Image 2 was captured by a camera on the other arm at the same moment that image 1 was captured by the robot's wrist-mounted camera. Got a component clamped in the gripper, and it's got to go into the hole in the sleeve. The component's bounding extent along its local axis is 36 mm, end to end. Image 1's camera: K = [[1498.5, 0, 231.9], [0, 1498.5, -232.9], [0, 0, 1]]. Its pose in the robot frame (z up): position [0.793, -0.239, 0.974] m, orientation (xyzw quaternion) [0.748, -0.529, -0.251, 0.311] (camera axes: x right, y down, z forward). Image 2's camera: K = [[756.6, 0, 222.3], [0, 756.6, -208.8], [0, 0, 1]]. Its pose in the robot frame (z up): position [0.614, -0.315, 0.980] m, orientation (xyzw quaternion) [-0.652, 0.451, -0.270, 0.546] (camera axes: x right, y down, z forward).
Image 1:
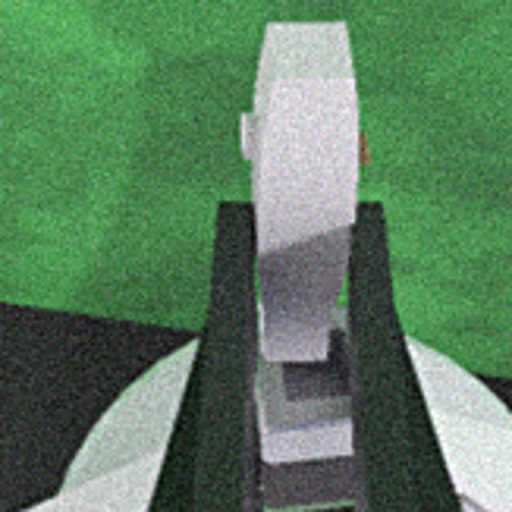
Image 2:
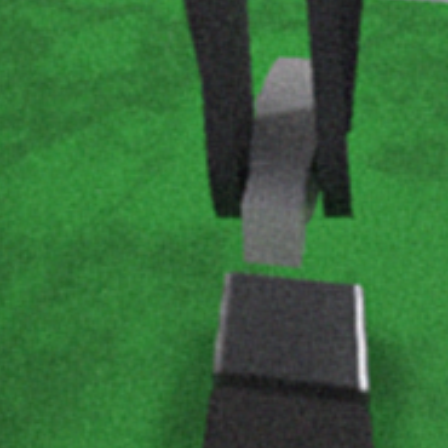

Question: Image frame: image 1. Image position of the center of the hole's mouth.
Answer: (315,364)

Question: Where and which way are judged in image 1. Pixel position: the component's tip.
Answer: (292,334)

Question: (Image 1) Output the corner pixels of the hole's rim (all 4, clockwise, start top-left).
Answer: (277,334), (344,327), (354,394), (285,402)

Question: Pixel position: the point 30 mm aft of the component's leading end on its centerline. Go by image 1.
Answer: (307,102)

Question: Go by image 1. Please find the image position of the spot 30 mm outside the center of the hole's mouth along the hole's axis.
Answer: (319,220)

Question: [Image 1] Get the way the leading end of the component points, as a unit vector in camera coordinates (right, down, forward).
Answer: [-0.02, 0.83, 0.56]

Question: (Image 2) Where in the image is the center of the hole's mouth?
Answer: (291,326)

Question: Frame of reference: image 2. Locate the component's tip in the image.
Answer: (271,237)

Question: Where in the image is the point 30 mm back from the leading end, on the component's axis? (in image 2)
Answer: (297,97)

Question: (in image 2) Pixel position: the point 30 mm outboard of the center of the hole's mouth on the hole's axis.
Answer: (299,94)

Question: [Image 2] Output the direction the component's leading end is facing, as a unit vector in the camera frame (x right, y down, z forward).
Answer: [-0.18, 0.05, -0.98]

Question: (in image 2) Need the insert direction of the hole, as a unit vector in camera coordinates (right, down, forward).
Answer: [-0.12, 0.28, -0.95]

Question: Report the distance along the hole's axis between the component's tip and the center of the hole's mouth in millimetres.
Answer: 8.4 mm

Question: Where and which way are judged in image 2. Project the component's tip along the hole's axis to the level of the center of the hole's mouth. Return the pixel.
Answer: (265,320)

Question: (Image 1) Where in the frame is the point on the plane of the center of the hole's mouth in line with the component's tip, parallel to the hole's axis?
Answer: (292,370)

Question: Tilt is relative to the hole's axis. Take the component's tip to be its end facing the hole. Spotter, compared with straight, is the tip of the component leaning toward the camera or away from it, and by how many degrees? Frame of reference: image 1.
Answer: Toward the camera, 13°

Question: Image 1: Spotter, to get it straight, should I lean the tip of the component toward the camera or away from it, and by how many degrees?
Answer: Away from the camera, 13°

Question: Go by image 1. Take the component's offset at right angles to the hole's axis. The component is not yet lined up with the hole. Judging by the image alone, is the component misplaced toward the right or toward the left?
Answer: Toward the left

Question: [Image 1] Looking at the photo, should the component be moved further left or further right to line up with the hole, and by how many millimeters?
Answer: Further right, 2.2 mm

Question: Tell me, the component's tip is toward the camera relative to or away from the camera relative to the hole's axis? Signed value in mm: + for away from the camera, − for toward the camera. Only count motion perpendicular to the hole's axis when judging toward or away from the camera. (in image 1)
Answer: -0.7

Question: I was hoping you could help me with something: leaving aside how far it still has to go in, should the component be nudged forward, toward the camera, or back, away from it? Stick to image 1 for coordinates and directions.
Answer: back

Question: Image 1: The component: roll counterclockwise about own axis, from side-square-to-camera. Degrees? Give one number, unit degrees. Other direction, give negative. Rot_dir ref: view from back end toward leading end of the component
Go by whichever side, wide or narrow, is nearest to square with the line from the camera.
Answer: 8

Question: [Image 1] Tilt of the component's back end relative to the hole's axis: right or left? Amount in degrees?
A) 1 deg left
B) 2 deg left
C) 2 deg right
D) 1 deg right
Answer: C

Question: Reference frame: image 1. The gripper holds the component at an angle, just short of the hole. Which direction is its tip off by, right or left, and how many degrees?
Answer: Left, 2 degrees

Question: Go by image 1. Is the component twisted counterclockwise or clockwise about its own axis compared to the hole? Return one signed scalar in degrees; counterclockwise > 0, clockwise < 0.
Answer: -3

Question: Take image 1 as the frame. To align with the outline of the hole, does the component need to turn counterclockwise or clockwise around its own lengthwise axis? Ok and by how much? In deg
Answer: counterclockwise, 3 deg

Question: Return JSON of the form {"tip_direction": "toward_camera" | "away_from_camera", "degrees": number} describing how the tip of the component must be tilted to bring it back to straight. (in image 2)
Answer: {"tip_direction": "away_from_camera", "degrees": 13}
